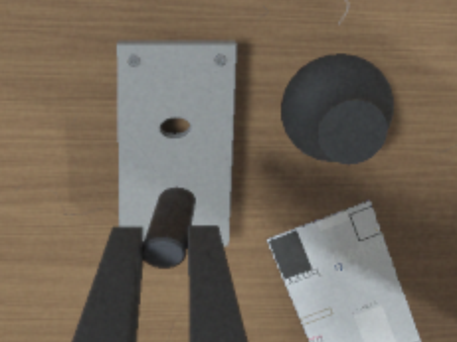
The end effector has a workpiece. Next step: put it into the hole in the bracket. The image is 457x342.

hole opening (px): [175, 128]
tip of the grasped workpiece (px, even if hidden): [177, 199]
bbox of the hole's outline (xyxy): [159, 117, 191, 138]
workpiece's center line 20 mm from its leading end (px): [170, 225]
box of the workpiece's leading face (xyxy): [161, 189, 193, 210]
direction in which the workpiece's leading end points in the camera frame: [0.06, -0.14, 0.99]
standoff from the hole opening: 56 mm
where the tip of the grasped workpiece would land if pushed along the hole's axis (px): [169, 119]
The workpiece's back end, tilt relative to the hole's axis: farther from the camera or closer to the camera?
closer
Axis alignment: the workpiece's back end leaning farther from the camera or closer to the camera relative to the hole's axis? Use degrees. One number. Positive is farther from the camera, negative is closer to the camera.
-11
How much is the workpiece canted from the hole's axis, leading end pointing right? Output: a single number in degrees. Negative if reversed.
6
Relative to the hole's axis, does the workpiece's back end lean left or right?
left
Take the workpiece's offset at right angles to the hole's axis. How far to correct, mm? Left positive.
-2 mm
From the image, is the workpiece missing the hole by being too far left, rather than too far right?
Yes
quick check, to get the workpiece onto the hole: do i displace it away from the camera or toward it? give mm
away from the camera, 3 mm
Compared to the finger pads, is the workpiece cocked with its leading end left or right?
right
